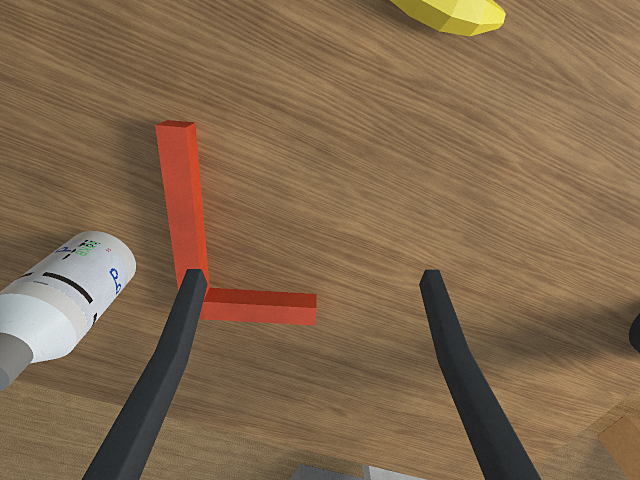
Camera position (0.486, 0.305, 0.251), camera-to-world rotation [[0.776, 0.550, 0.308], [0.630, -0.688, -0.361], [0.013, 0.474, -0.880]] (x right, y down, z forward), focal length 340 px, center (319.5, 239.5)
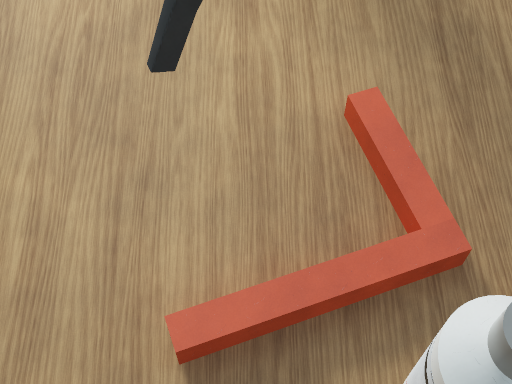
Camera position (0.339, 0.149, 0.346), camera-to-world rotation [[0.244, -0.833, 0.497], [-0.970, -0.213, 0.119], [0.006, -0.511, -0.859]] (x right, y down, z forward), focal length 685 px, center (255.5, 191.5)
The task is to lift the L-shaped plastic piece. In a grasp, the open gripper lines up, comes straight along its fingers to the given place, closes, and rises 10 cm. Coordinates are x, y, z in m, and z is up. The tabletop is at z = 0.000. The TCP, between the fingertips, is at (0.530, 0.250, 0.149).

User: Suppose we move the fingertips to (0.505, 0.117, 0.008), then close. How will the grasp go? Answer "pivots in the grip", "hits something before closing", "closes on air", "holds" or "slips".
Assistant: holds

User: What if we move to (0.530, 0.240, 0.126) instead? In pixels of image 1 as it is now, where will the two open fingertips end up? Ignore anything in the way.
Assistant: (208, 262) and (390, 262)

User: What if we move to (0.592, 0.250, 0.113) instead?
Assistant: (331, 299) and (484, 299)
